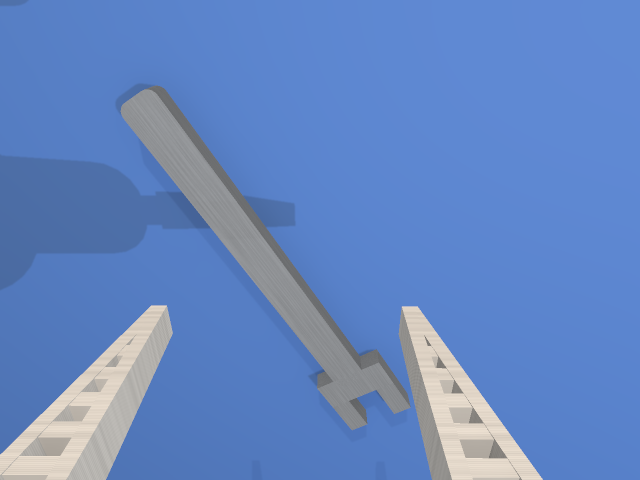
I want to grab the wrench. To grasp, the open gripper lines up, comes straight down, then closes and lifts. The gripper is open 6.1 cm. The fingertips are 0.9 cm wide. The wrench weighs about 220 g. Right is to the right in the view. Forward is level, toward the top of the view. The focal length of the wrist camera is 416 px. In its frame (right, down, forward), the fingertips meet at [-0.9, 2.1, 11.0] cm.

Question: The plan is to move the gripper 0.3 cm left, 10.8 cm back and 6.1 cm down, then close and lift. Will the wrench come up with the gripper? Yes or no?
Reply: No

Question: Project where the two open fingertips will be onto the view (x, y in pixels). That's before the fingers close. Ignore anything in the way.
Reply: [237, 411] and [355, 412]

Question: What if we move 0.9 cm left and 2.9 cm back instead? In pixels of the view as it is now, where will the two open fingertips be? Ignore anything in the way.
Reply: [156, 397] and [361, 398]

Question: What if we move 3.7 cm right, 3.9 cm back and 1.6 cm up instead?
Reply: [309, 471] and [533, 473]

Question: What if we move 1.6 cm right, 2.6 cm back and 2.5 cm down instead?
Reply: [250, 332] and [426, 333]

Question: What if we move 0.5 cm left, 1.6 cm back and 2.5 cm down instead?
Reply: [187, 309] and [369, 310]

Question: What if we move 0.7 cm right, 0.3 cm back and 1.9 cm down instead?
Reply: [215, 289] and [413, 289]

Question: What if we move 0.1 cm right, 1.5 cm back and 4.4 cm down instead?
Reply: [217, 276] and [380, 276]
